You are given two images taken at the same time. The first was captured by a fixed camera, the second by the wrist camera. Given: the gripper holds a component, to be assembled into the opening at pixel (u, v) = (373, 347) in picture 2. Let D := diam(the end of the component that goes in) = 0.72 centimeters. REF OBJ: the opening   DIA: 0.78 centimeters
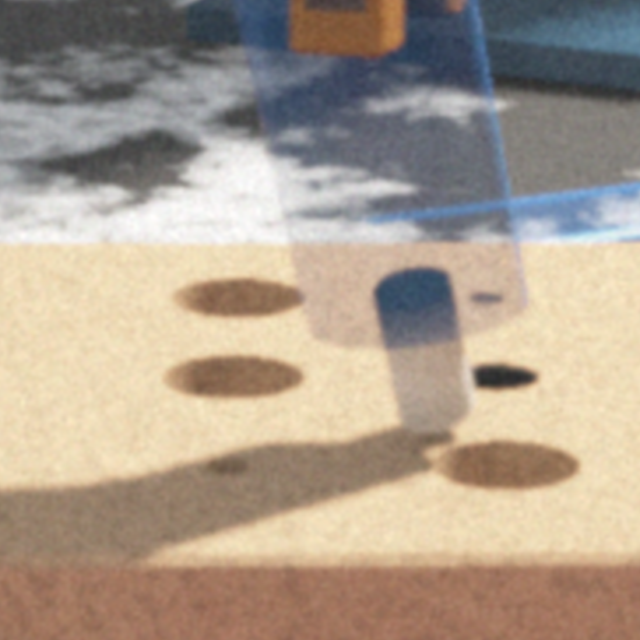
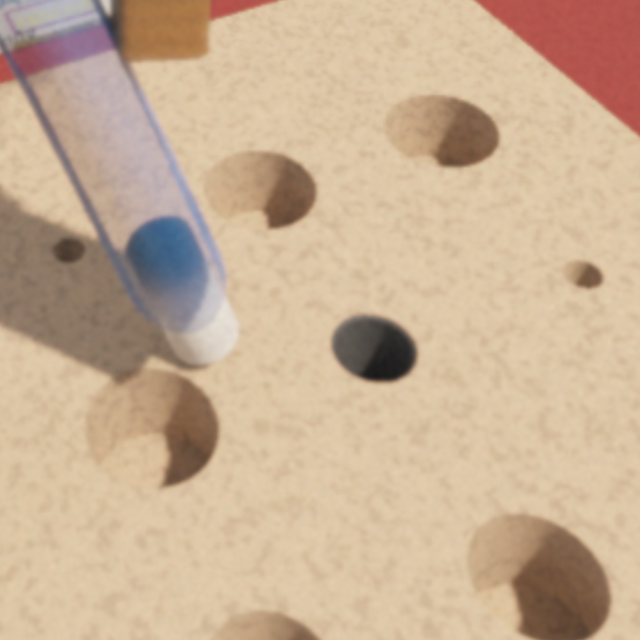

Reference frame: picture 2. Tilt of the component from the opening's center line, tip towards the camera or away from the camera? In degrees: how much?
Towards, 3°
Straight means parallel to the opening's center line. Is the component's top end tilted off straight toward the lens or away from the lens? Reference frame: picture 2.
Away from the lens, 3 degrees.
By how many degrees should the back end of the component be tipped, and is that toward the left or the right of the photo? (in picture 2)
17°, toward the right.
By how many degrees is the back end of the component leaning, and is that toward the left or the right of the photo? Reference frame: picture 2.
17°, toward the left.
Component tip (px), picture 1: (437, 411)
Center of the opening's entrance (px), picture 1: (495, 376)
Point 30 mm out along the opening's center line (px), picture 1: (499, 66)
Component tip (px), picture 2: (206, 337)
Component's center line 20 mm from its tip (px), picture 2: (133, 189)
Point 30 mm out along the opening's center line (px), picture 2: (372, 118)
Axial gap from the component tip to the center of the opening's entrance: 2.0 mm
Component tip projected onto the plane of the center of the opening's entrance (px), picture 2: (207, 350)
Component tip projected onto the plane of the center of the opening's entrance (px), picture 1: (436, 432)
